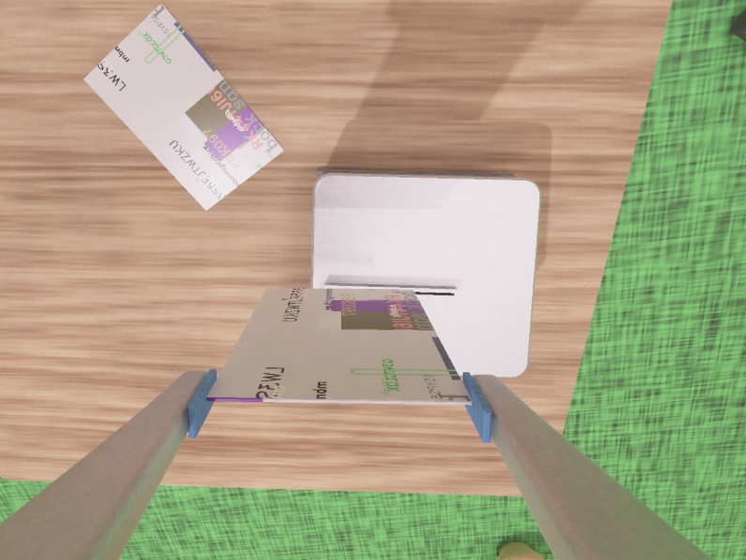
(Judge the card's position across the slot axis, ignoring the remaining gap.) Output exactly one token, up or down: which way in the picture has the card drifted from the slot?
up

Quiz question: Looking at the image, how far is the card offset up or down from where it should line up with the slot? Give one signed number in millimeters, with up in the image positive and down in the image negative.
+8.6 mm

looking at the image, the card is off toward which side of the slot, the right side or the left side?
the left side

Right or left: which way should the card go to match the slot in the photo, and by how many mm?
Right, 21.7 mm
